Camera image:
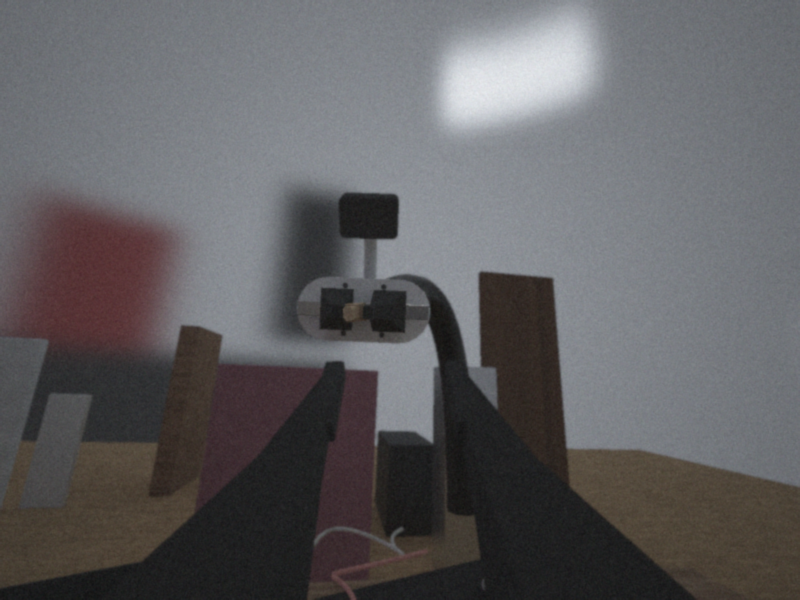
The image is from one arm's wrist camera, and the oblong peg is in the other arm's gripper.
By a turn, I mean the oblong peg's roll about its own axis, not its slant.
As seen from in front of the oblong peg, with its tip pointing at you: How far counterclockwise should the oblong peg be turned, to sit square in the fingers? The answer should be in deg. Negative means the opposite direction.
-7
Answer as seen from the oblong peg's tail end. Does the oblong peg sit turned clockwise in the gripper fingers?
Yes
